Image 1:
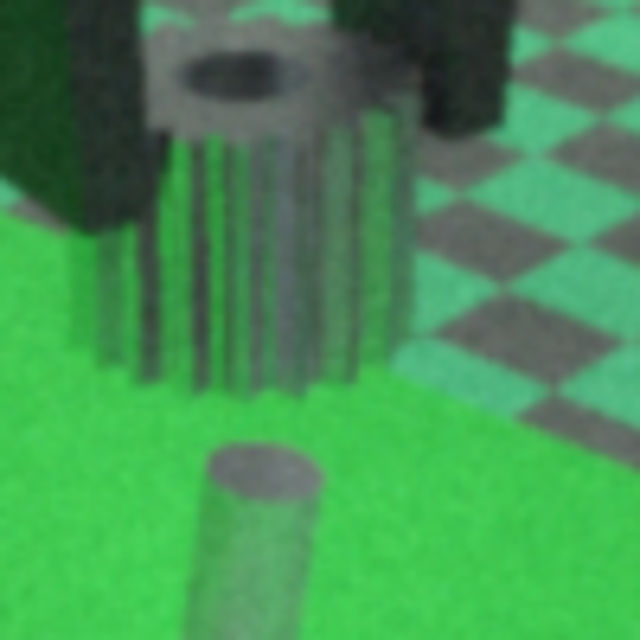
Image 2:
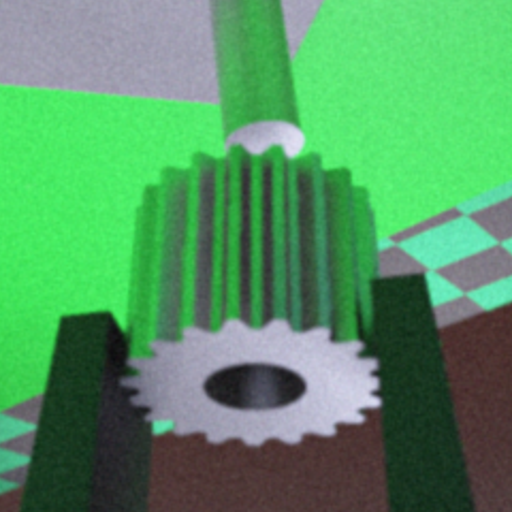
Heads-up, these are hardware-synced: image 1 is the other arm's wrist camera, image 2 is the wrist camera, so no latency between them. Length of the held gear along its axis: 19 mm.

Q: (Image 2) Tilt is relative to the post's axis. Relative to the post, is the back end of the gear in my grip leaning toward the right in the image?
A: No
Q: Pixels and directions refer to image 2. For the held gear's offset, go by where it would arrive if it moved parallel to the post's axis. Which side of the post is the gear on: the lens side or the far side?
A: the lens side
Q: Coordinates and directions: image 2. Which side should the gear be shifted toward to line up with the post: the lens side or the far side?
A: the far side
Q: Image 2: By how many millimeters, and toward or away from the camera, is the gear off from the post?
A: 3.1 mm toward the camera.
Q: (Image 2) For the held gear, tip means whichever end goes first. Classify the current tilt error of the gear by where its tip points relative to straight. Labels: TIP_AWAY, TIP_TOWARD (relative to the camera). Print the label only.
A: TIP_AWAY
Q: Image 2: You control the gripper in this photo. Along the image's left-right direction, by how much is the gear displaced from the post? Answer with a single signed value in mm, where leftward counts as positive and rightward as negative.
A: +2.0 mm
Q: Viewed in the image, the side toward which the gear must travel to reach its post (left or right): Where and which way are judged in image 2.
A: Right
